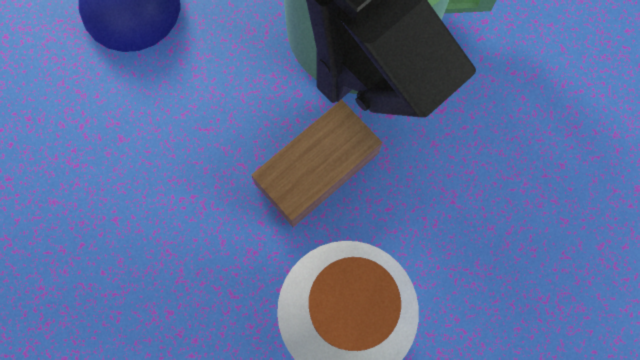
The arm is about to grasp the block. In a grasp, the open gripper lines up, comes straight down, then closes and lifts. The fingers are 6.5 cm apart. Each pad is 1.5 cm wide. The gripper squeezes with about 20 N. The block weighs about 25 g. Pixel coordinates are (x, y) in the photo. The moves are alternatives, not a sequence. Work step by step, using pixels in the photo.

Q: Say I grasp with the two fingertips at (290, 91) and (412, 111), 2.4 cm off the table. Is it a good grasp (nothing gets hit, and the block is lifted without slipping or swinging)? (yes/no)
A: Way in: clear.
Between the pads: nothing. They close 0.4 cm short of it.
Answer: no

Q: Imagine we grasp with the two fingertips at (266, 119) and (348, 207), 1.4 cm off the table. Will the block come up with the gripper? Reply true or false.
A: Way in: clear.
The fingers overlap it by 0.7 cm from their tips.
Width at the pads: 3.1 cm
Once gripped, the pads press on it head-on.
Weight: about 25 g
Center of mass: (317, 163), 0.4 cm horizontally from the middle of where it's gripped
The pads can hold that.
Answer: true

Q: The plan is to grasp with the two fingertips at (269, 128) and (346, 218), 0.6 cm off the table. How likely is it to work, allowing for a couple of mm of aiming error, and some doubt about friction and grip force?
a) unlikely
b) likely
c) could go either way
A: Way in: clear.
The fingers overlap it by 1.4 cm from their tips.
Width at the pads: 3.1 cm
Once gripped, the pads press on it head-on.
Weight: about 25 g
Center of mass: (317, 163), 0.7 cm horizontally from the middle of where it's gripped
The pads can hold that.
Answer: b

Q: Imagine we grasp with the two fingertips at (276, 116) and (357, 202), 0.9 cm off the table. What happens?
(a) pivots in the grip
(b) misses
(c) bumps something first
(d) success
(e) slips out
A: Way in: clear.
The fingers overlap it by 1.1 cm from their tips.
Width at the pads: 3.1 cm
Once gripped, the pads press on it head-on.
Weight: about 25 g
Center of mass: (317, 163), 0.2 cm horizontally from the middle of where it's gripped
The pads can hold that.
Answer: d

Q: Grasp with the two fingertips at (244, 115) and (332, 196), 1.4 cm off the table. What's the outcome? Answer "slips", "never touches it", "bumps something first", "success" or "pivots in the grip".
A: Way in: clear.
The fingers overlap it by 0.7 cm from their tips.
Width at the pads: 3.3 cm
Once gripped, the pads press on it about 5° from head-on.
Weight: about 25 g
Center of mass: (317, 163), 0.8 cm horizontally from the middle of where it's gripped
The pads can hold that.
Answer: success
